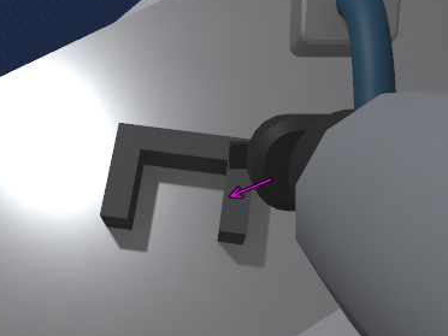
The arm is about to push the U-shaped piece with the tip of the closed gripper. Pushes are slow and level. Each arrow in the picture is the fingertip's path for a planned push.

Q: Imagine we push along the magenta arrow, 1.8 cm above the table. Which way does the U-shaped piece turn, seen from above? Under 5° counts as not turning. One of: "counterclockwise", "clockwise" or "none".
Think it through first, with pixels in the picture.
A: The push goes from (271, 179) to (231, 196).
In the picture, it goes mostly left.
The center of mass is at (182, 173).
The push's line passes below the center of mass.
Pushing left, below the center of mass, turns it clockwise.
Answer: clockwise
